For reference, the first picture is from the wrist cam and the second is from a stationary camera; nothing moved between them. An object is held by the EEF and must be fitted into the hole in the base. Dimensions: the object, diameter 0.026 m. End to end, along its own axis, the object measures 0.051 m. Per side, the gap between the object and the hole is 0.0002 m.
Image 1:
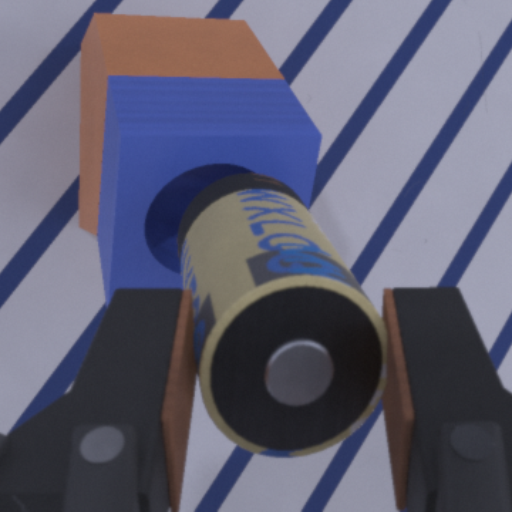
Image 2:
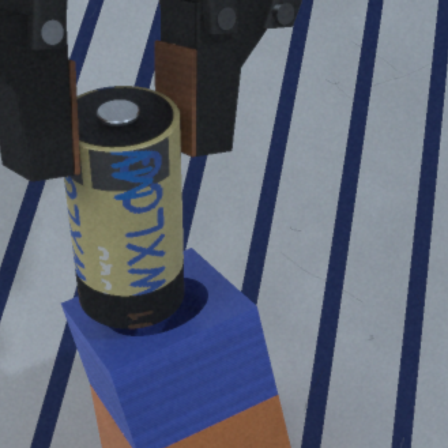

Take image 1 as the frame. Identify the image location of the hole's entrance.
(212, 222)
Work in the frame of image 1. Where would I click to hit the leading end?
(245, 238)
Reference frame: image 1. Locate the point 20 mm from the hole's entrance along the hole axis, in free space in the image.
(235, 286)
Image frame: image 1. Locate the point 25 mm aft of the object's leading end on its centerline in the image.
(266, 291)
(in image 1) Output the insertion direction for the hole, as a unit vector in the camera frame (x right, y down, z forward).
[-0.29, -0.42, 0.86]
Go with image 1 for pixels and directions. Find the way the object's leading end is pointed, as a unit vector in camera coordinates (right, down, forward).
[-0.20, -0.17, 0.97]
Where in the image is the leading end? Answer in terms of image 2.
(131, 293)
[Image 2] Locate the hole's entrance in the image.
(156, 305)
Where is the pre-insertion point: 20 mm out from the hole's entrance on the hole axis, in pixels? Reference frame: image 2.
(135, 236)
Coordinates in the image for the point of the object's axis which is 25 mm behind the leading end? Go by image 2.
(125, 211)
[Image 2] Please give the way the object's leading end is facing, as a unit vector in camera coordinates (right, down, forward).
[0.03, 0.73, 0.69]
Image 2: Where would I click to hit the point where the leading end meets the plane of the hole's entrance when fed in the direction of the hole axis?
(137, 314)
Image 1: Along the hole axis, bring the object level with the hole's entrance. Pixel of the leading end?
(238, 220)
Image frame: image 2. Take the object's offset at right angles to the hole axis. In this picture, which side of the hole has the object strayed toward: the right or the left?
It has strayed toward the left.
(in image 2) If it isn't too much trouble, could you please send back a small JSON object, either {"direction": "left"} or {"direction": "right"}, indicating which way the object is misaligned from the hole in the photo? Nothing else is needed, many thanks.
{"direction": "left"}
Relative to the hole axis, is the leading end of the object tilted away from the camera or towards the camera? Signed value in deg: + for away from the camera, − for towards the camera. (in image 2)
13
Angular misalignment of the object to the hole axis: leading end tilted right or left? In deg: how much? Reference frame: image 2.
10 degrees left
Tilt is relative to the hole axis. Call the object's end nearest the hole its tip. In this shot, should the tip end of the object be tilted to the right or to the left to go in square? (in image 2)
It should be tilted to the right.
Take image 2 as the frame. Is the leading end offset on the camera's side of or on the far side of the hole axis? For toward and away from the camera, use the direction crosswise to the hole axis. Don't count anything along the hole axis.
camera's side
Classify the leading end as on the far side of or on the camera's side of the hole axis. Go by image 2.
camera's side
